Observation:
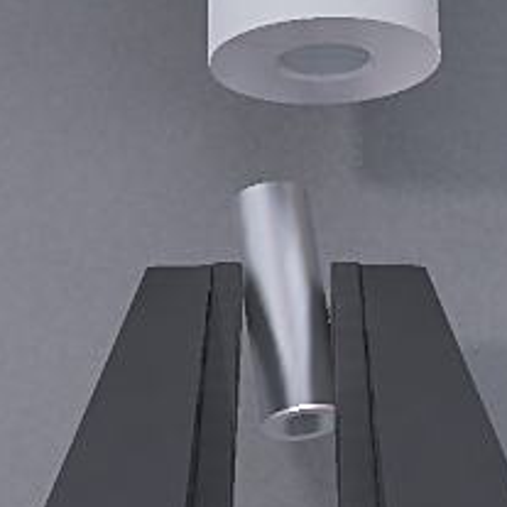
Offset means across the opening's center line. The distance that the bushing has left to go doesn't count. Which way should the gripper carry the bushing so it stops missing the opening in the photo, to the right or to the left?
It should carry it to the right.
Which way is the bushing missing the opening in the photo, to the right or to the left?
It's missing it to the left.
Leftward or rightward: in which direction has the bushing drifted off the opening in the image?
Leftward
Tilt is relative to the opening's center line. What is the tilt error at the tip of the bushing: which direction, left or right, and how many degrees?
Left, 6.7°
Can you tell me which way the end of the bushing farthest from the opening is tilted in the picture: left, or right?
Right
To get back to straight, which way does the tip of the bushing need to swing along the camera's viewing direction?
Toward the camera
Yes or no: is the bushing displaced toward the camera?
No
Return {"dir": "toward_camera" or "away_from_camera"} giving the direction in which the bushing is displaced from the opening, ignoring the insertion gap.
{"dir": "away_from_camera"}
